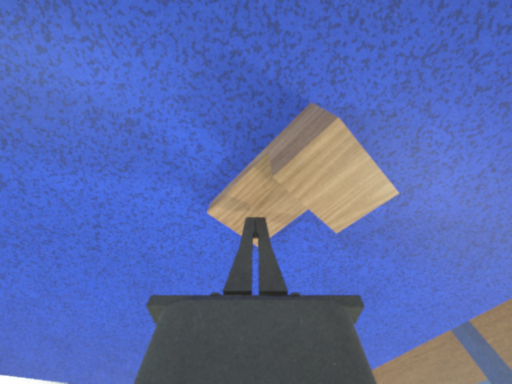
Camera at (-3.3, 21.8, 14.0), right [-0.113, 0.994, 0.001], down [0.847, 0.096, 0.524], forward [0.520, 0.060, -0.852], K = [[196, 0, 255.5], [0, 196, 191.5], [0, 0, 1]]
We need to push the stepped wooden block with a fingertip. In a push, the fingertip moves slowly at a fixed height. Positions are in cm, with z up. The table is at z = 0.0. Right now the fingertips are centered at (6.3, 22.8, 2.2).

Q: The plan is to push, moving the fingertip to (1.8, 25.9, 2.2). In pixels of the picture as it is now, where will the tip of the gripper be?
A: (308, 170)

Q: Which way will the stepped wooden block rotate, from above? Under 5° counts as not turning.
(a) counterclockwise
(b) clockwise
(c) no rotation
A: c

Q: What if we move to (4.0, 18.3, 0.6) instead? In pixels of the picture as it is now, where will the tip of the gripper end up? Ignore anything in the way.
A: (200, 176)

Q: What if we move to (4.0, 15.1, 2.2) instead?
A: (146, 183)

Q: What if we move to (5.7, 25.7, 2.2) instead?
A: (294, 216)

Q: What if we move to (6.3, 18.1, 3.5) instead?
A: (188, 225)

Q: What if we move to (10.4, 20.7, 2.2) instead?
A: (225, 253)

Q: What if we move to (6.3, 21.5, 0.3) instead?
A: (240, 203)

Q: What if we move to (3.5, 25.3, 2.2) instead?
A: (294, 191)

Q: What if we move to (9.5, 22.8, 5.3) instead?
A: (250, 280)
